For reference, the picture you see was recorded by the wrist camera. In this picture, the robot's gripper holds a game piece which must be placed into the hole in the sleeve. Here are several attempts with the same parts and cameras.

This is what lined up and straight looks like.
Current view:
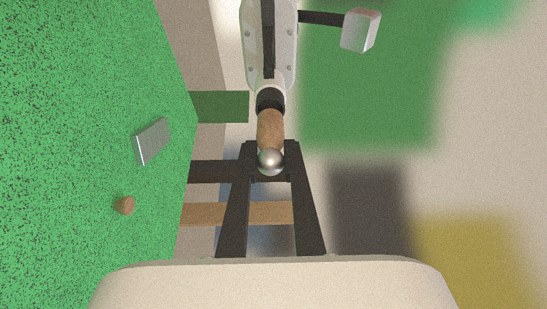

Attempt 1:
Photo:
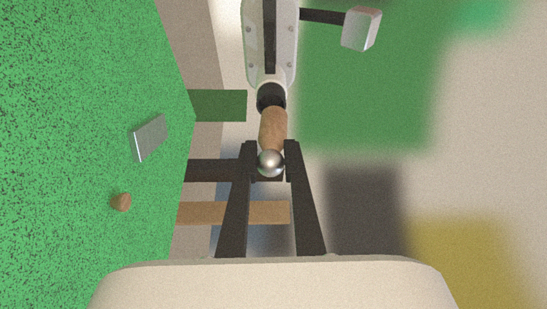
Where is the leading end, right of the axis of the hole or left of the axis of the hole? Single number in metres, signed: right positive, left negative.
0.002

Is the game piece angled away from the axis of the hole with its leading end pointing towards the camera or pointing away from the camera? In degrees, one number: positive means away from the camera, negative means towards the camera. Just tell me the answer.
-5
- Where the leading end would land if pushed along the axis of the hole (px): [274, 106]

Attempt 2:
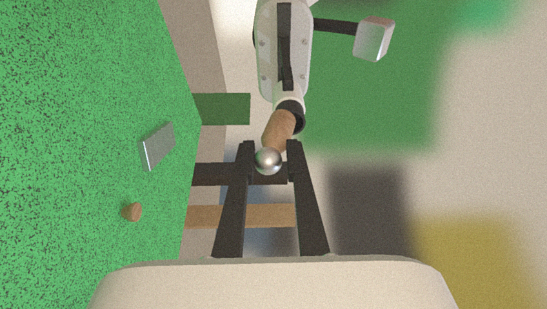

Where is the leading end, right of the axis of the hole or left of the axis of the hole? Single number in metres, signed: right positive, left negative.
-0.005

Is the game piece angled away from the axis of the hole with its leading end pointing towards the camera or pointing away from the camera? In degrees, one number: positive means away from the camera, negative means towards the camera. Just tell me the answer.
2
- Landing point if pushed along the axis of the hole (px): [282, 116]

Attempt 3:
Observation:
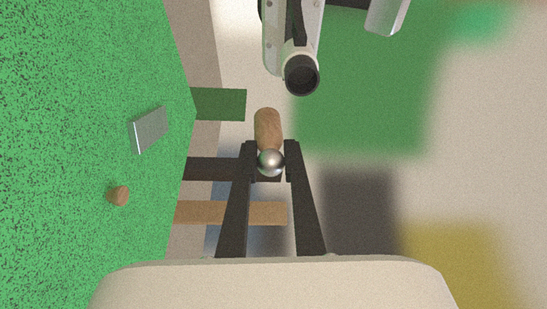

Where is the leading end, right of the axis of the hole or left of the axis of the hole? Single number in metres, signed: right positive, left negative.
-0.023

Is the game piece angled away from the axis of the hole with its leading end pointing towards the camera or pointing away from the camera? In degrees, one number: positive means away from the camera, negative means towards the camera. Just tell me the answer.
-4
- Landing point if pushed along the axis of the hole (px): [266, 115]

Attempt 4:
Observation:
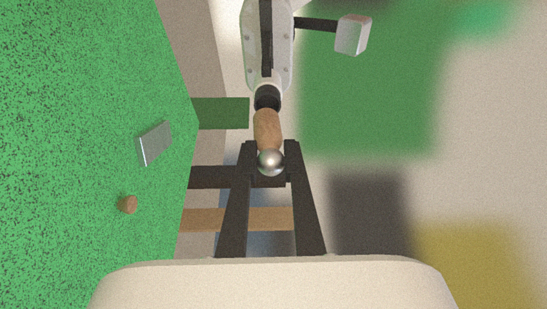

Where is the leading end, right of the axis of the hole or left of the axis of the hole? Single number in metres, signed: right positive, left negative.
-0.001

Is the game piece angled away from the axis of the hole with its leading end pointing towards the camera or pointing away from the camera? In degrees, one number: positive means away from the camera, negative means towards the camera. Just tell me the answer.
-3
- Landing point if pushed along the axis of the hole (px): [266, 99]

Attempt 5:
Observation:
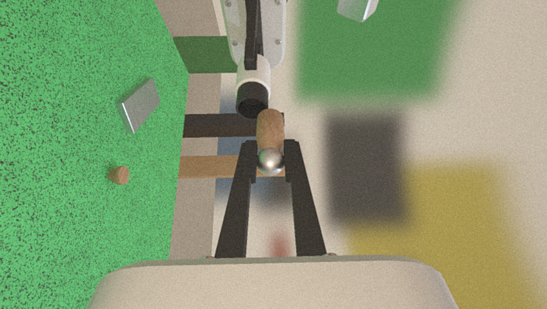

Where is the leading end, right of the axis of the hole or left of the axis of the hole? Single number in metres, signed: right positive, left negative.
0.012

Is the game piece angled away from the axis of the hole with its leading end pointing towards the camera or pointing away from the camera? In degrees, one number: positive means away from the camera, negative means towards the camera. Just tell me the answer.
12
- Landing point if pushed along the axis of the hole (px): [270, 117]

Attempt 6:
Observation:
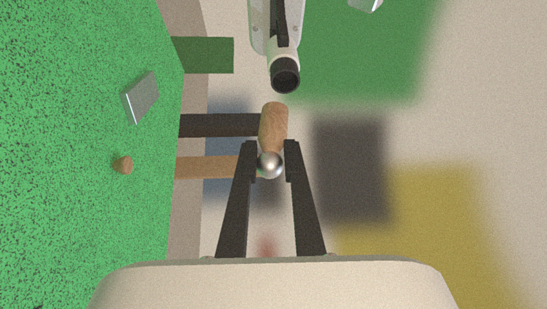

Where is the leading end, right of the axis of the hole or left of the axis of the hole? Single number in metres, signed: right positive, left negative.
-0.009

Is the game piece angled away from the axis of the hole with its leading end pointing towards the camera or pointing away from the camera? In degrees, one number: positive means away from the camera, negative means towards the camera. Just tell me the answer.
-3
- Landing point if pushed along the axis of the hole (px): [273, 84]

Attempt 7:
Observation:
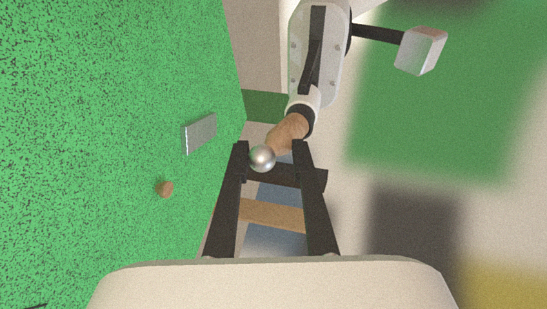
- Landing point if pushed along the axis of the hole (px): [298, 122]
